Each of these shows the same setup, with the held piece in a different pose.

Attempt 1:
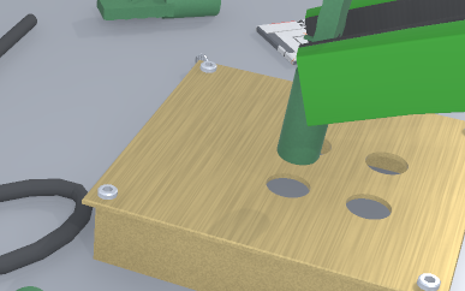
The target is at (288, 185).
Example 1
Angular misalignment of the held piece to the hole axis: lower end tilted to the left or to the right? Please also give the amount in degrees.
Left, 2.1°
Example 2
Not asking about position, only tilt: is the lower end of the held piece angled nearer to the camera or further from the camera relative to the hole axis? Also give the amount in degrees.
Further, 0.1°
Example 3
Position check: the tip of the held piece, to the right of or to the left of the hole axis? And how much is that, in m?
Right, 0.0008 m
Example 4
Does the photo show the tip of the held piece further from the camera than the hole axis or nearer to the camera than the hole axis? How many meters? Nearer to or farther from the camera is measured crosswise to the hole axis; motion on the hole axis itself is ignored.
Nearer, 0.0015 m
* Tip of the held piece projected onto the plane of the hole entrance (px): (290, 188)
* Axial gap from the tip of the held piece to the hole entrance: 0.0114 m

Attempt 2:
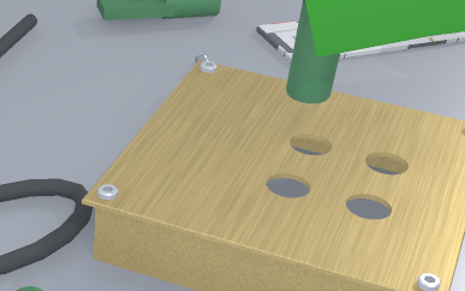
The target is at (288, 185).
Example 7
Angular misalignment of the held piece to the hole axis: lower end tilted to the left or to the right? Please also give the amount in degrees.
0.0°
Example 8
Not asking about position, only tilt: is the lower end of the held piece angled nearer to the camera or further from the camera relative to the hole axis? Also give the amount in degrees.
0.0°
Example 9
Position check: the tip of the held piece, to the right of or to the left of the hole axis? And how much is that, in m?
0.0000 m
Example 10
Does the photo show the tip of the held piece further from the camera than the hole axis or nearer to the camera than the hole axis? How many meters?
0.0000 m
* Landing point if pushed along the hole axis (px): (288, 185)
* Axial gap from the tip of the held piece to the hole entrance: 0.0290 m

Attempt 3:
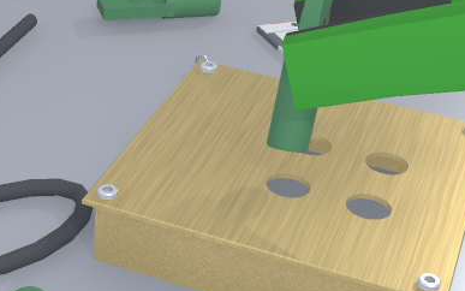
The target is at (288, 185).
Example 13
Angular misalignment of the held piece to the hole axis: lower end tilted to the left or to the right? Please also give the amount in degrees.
Left, 0.7°
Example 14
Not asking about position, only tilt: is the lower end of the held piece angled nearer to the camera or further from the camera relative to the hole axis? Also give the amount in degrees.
Nearer, 20.9°
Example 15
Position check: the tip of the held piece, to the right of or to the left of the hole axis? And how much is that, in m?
Left, 0.0025 m
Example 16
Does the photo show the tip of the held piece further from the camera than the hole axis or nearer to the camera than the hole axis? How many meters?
Further, 0.0038 m
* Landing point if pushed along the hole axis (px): (280, 177)
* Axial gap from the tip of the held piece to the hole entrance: 0.0097 m

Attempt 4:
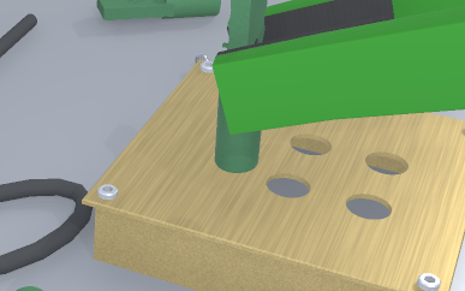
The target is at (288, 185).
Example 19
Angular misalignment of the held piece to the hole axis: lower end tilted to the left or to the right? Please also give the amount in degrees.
Right, 4.0°
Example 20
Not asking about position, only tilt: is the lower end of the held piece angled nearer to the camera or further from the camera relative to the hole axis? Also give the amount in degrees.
Further, 1.1°
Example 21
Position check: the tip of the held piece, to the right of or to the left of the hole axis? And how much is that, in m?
Left, 0.0155 m
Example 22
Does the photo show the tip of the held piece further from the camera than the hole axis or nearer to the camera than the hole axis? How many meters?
Nearer, 0.0106 m
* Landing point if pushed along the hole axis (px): (230, 196)
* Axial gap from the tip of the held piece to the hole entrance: 0.0114 m

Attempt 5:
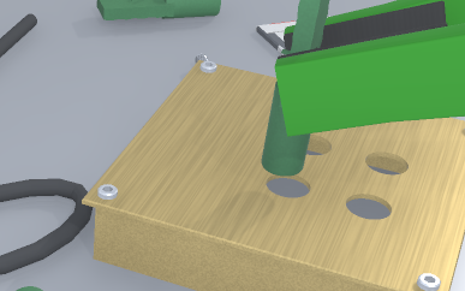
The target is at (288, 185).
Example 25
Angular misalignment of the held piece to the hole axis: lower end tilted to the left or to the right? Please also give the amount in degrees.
0.0°
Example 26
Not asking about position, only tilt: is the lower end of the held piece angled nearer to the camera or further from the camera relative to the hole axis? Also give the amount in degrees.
0.0°
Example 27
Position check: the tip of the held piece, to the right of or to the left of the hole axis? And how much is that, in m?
Left, 0.0029 m
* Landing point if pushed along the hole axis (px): (278, 184)
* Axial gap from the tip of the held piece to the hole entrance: 0.0065 m

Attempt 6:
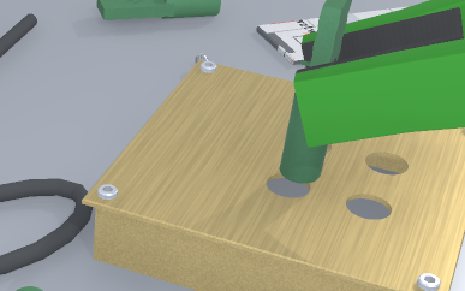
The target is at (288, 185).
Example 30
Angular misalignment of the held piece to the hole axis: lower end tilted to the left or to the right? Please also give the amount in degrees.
Left, 0.1°
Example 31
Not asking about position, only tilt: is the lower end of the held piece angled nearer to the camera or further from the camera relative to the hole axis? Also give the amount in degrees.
Further, 1.2°
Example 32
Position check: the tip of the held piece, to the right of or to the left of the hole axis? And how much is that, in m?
Right, 0.0024 m
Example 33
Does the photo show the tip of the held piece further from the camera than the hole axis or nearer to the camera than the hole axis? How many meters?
Further, 0.0039 m
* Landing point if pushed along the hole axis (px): (298, 179)
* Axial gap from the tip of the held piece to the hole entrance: 0.0026 m

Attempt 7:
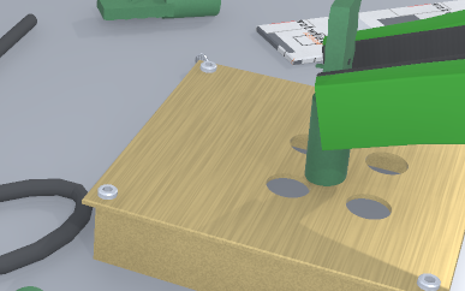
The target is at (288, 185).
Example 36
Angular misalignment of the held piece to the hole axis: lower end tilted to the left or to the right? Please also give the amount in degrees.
Right, 5.9°
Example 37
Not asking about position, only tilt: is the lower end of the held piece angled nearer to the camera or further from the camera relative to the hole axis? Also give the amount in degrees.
Nearer, 0.8°
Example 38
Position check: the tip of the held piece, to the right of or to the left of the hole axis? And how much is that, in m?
Right, 0.0097 m
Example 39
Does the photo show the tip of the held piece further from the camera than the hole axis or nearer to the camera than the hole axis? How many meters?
Further, 0.0059 m
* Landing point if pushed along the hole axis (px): (324, 180)
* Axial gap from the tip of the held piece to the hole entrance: 0.0017 m

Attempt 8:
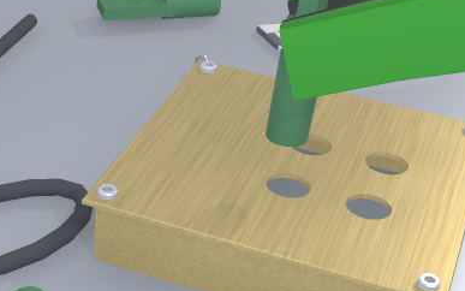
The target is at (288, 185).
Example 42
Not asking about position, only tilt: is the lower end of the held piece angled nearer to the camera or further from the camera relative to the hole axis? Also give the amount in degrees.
Nearer, 5.0°
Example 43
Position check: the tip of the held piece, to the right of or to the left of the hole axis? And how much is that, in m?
Left, 0.0033 m
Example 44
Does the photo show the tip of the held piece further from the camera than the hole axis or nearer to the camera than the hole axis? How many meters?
Further, 0.0025 m
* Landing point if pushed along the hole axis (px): (278, 179)
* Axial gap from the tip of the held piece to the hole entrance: 0.0136 m
